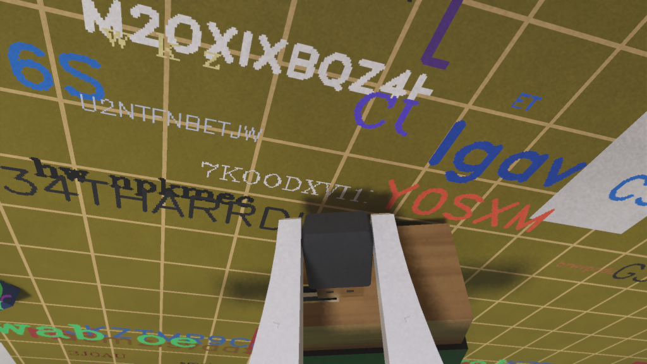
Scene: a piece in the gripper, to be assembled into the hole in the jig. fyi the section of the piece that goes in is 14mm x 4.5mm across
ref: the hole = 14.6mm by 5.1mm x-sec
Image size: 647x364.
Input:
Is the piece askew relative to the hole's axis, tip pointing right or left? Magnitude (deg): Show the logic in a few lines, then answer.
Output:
Tip at (340, 291)
30 mm back along its center line: (337, 238)
If it were straight, that would be at (336, 238)
The difference has a component of 0.8 px right
At about 3.82 px/mm, that's 0.8 / 3.82 = 0.2 mm
Its back end leans asin(0.2 / 30) = 0° that way
Final answer: 0°
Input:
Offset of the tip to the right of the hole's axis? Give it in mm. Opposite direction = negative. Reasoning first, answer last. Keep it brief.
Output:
Tip at (340, 291), hole at (313, 293)
Gap along the axis ≈ 0.2 mm
Pushed straight in, it lands at (340, 291)
Its miss has a component of 26.8 px right
Scale that way ≈ 3.18 px/mm
Offset = 26.8 / 3.18 = 8.4 mm
Final answer: 8.4
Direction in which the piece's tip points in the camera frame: [0.05, 0.65, 0.76]
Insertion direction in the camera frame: [0.06, 0.65, 0.76]
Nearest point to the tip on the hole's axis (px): (313, 293)
